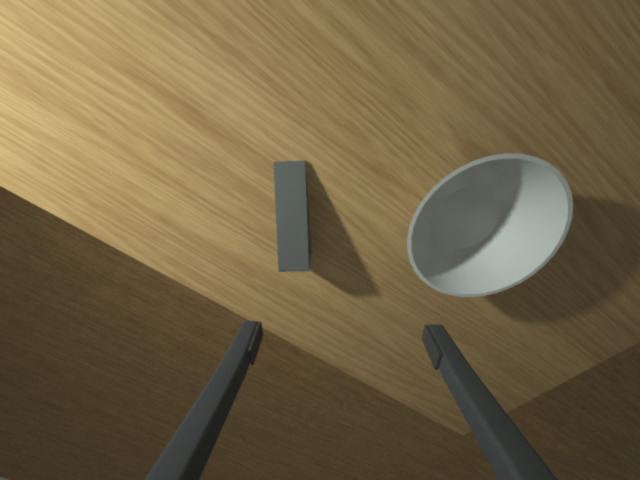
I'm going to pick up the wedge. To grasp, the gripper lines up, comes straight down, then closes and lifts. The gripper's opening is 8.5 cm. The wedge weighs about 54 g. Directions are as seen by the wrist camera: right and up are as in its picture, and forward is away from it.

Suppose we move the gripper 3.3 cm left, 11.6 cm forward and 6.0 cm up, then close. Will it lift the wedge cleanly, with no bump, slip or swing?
Yes.

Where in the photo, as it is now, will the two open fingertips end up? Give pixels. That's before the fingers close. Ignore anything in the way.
[257, 228] and [340, 228]

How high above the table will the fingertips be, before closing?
0.9 cm
